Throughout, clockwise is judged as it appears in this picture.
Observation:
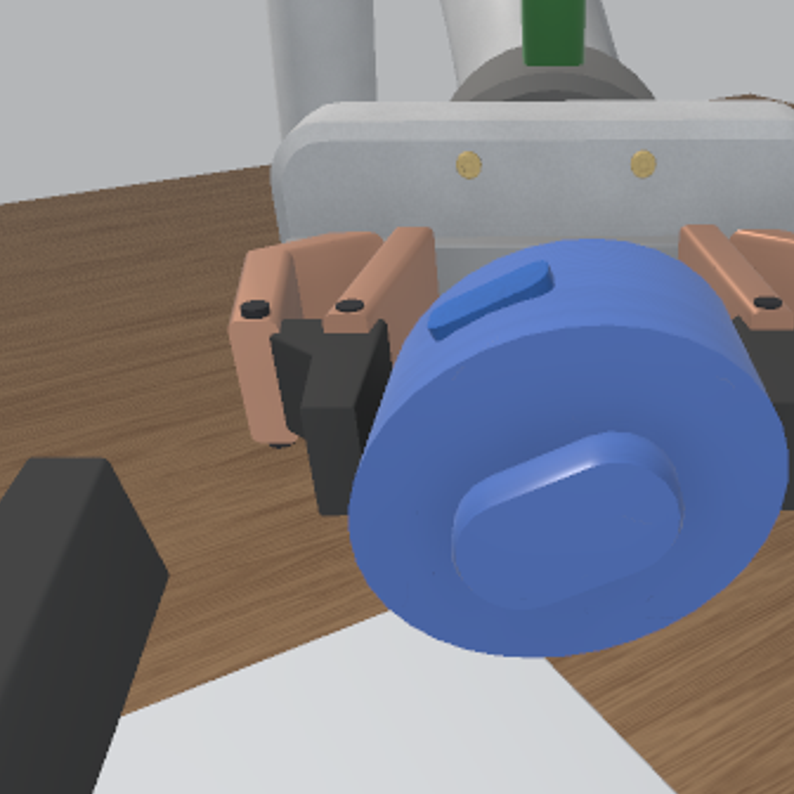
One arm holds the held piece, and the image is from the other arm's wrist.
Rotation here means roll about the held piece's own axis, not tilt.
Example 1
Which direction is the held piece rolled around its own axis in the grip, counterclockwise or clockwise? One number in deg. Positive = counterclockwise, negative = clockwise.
24

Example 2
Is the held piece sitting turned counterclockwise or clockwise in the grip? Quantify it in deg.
Counterclockwise, 24°
